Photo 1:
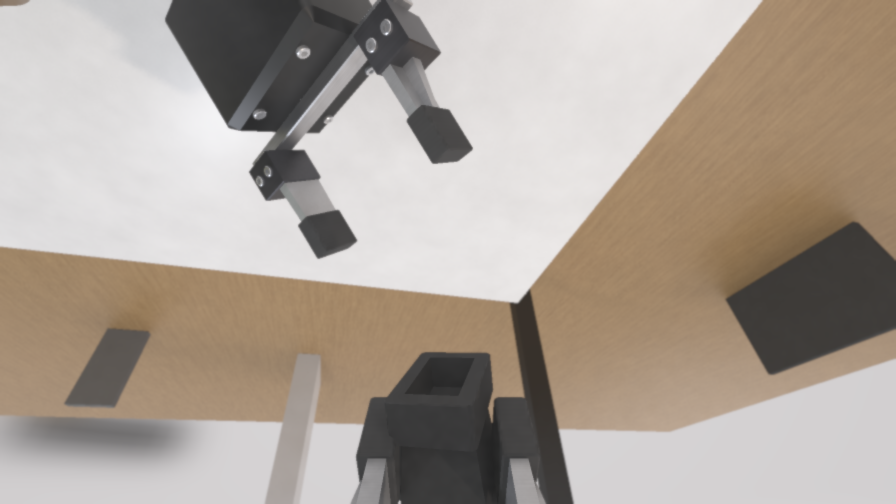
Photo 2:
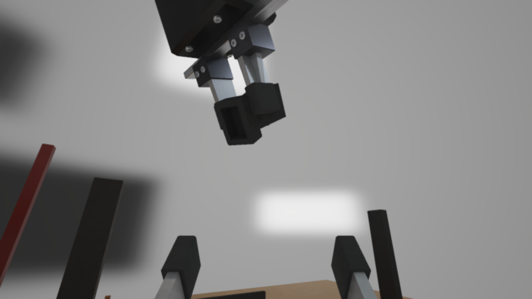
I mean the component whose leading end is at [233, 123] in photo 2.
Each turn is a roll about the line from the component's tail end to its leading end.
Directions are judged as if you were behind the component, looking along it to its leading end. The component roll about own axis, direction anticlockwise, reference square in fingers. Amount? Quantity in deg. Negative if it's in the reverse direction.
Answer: 15
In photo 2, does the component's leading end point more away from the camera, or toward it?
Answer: toward
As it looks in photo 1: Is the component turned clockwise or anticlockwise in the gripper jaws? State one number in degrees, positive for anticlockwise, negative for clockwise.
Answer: -15
